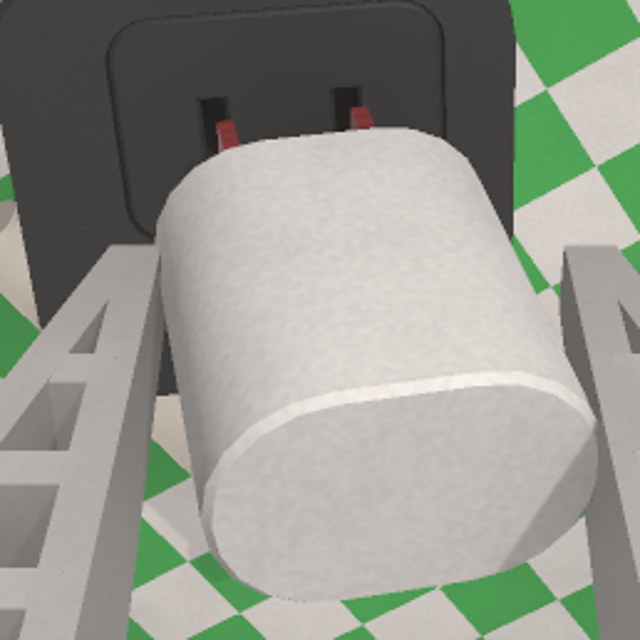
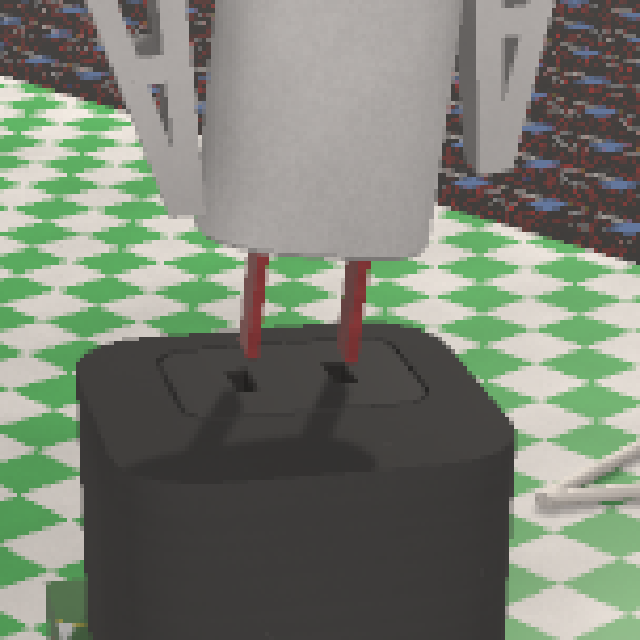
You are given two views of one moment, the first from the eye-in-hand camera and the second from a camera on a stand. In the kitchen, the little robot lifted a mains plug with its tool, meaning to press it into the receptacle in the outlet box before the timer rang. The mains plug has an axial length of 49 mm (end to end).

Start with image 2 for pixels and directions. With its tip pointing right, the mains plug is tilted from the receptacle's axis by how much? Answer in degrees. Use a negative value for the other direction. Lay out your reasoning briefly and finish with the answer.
Tip at (297, 354)
30 mm back along its center line: (325, 114)
If it were straight, that would be at (297, 115)
The difference has a component of 27.5 px right
At about 8.33 px/mm, that's 27.5 / 8.33 = 3.3 mm
Its tail end leans asin(3.3 / 30) = 6° that way, so its tip points left
Answer: -6
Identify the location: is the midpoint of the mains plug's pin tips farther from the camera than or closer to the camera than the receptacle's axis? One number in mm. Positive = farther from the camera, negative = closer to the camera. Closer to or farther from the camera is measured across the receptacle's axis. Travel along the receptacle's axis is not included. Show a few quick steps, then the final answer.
Image 2: tip at (297, 354), receptacle at (290, 376)
Image 1: tip at (292, 140), receptacle at (281, 127)
Let g be the gap along the axis, d the offset away from image 2's camera, and s the offset to the right in image 2
s ≈ 0.8 mm
In image 2 it looks 2.8 mm out along the axis: 0.94 g + 0.35 d = 2.8
In image 1 it looks 1.3 mm out along the axis: 0.52 g - 0.83 d + 0.2 s = 1.3
Solving: g = 2.8 mm, d = 0.4 mm
Answer: 0.4
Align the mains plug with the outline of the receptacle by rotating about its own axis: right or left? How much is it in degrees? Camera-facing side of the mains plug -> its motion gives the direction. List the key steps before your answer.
Across its tip, its midline runs from (242, 351) to (352, 357)
Matched to the receptacle, that would run from (242, 352) to (351, 356)
So it's rolled about 2° left
Answer: 2 deg right
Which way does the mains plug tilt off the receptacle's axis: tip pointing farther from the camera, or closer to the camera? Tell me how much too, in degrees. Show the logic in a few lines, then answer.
If it were straight, the mains plug would be seen about 70° from end-on
It's seen about 72° from end-on
Its tail end leans 72 - 70 = 2° farther from the camera, so its tip points closer to the camera
Answer: 2 deg closer
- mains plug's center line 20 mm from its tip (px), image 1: (331, 260)
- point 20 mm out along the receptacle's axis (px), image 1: (293, 248)
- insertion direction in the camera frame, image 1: [-0.09, -0.57, 0.82]
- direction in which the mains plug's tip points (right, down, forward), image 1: [-0.20, -0.55, 0.81]
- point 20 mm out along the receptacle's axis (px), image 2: (290, 221)
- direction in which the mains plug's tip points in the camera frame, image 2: [-0.11, 0.88, 0.45]
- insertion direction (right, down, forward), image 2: [0.00, 0.87, 0.49]
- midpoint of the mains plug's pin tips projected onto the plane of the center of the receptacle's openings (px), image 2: (297, 375)
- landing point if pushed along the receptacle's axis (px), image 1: (291, 125)
